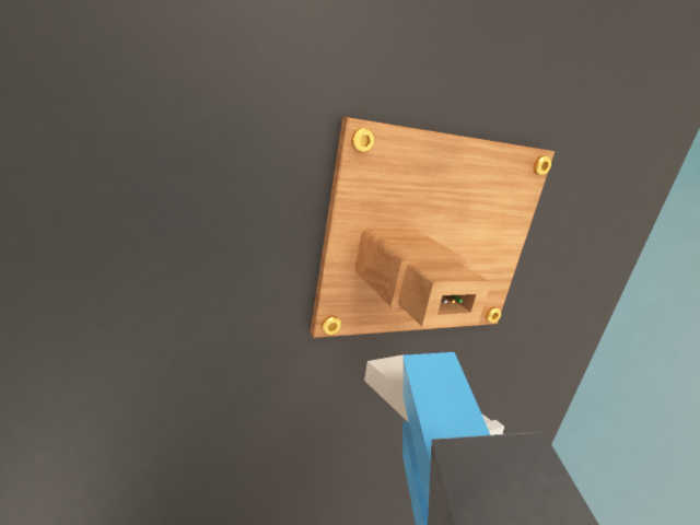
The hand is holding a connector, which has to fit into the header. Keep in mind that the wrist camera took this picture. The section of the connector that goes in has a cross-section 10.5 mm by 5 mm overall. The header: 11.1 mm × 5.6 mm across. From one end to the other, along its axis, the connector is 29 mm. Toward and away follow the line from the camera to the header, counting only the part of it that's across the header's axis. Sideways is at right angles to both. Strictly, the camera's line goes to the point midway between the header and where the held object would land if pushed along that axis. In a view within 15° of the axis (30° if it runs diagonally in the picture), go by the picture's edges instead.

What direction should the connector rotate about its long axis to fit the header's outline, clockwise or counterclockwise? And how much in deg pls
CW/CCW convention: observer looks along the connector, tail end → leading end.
1 degree counterclockwise

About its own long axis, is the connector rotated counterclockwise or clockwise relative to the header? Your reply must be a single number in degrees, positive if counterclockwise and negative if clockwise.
-1

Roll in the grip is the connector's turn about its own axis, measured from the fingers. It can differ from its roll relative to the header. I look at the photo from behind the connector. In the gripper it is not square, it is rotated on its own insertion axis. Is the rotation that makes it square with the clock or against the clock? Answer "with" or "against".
against

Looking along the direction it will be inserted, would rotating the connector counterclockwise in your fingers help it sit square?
Yes

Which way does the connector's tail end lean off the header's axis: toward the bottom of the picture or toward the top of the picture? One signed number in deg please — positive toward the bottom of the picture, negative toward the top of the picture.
-9

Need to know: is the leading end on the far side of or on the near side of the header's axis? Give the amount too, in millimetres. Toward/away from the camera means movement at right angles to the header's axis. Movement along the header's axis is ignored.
9.4 mm to the near side

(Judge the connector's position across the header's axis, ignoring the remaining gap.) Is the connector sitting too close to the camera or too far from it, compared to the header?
Too close

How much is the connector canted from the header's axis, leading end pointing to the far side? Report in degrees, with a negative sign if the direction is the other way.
-2
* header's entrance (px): [457, 304]
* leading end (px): [383, 366]
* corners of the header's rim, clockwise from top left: [442, 295], [476, 294], [470, 312], [437, 314]
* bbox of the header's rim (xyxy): [437, 294, 476, 314]
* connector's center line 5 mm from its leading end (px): [396, 377]
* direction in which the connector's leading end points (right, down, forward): [-0.49, -0.27, 0.83]
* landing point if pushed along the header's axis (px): [372, 353]
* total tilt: 9 degrees
